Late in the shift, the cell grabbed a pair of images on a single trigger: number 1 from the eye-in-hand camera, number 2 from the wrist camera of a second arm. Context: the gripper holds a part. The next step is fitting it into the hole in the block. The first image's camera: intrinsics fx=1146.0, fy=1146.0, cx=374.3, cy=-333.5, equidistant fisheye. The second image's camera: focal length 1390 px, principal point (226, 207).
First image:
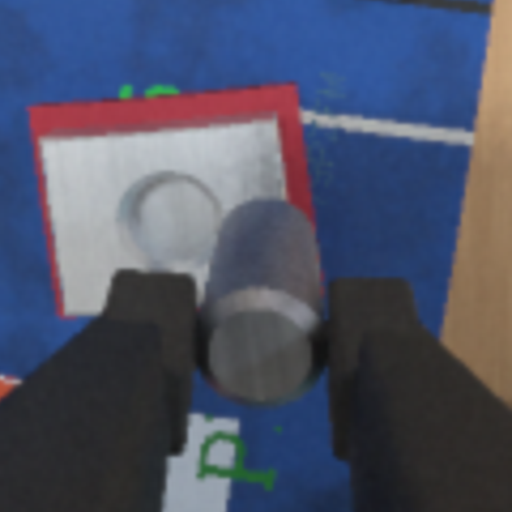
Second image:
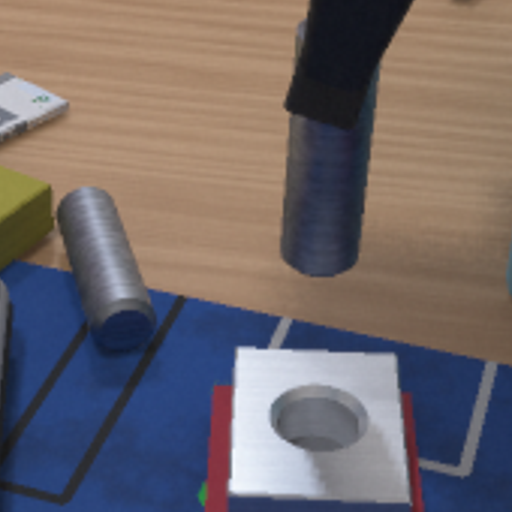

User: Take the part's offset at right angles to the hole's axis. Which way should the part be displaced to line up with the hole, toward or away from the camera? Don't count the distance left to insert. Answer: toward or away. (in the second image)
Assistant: toward
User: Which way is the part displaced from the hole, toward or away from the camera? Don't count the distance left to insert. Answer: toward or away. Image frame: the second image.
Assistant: away
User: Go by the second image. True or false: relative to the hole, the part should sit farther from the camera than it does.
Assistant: False
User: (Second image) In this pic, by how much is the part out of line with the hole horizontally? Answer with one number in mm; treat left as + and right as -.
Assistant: +2.0 mm
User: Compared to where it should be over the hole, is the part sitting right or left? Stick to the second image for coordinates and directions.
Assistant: left
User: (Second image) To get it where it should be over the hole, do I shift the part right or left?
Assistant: right
